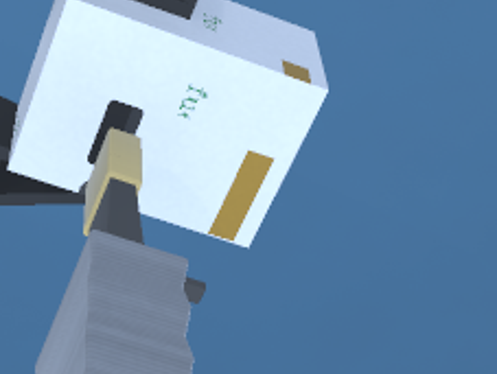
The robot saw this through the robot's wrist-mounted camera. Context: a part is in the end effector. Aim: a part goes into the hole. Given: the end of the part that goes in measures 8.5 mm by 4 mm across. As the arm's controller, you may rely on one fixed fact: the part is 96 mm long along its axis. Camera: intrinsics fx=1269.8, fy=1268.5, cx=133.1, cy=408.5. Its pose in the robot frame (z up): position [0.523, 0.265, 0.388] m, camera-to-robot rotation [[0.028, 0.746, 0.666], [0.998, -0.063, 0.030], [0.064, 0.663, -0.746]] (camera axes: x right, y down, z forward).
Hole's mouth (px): [115, 136]
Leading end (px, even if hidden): [113, 155]
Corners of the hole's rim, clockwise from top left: [110, 98], [145, 110], [119, 173], [85, 162]
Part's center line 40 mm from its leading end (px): [107, 372]
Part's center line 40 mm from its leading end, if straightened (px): [105, 373]
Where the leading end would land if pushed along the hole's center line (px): [114, 136]
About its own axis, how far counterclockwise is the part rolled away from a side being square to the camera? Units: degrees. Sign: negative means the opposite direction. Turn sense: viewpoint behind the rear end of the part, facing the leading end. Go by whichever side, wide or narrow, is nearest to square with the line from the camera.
-18.4
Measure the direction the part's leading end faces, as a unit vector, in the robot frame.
[0.03, 0.07, -1.00]
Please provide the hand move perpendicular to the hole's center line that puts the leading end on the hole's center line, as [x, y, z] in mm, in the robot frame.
[0.1, 0.1, 0.0]
